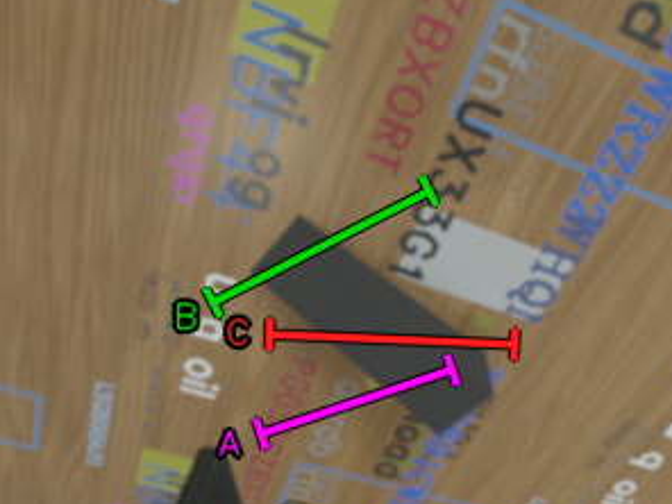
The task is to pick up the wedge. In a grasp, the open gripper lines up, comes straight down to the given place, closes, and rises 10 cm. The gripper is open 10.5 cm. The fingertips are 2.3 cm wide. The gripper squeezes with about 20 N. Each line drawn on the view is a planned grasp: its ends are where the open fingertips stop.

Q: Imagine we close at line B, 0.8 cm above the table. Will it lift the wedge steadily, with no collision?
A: No
